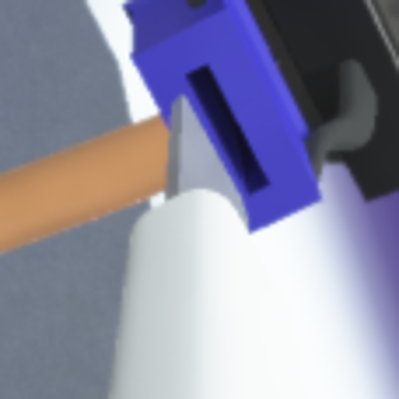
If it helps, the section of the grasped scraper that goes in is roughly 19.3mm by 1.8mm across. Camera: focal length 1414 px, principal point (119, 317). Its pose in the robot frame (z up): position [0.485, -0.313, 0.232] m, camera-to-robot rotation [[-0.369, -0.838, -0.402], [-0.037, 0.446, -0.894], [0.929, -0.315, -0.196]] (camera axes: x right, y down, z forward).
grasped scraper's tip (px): (209, 147)
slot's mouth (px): (228, 130)
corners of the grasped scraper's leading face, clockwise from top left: (178, 96), (183, 93), (240, 196), (235, 198)
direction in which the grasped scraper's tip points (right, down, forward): [0.05, -0.38, 0.92]
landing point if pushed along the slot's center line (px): (207, 128)
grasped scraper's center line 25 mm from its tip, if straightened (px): (217, 205)
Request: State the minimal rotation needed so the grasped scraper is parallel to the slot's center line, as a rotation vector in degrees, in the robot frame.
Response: [1, 0, 2]
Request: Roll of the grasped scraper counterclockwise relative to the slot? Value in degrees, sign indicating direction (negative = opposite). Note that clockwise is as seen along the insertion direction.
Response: 1.4
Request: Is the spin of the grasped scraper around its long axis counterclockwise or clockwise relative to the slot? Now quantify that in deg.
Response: 1.4 degrees counterclockwise
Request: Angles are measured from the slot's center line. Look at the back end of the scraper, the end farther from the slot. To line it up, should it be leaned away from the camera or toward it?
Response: Away
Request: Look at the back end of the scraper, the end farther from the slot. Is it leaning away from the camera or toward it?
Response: Toward it
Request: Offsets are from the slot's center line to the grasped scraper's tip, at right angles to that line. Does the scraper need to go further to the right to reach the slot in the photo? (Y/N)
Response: Y
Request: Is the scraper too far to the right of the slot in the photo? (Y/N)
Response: N
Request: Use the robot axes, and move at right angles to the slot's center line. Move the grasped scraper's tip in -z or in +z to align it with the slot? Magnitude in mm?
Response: 2.9 mm +z
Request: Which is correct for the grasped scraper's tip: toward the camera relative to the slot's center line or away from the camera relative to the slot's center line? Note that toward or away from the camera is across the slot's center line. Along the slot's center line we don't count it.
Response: toward
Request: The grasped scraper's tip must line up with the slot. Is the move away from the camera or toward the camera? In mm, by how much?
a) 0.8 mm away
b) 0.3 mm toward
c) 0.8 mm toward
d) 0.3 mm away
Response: a
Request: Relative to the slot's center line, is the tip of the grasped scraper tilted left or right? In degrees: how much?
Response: 1.6 degrees right
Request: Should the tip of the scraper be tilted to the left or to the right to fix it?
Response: The tip should be tilted to the left.
